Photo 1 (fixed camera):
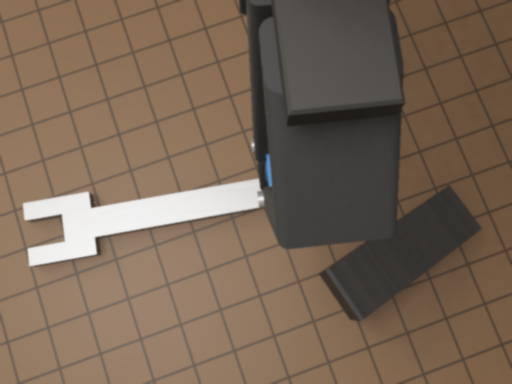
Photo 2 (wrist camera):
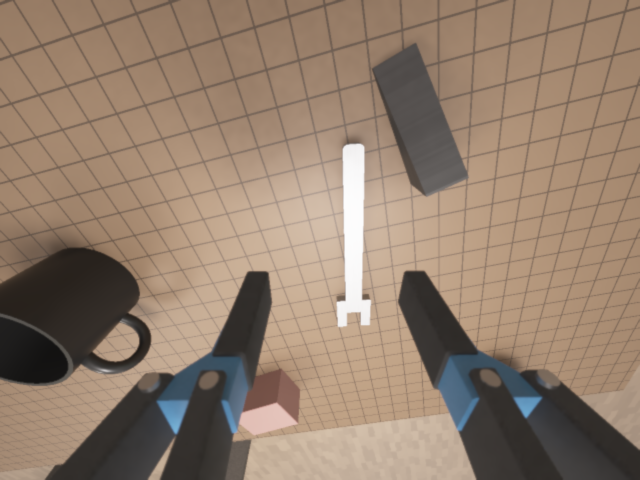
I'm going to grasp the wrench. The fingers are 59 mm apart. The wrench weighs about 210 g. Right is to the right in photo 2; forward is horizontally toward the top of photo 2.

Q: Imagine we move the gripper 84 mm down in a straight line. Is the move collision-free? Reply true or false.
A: true
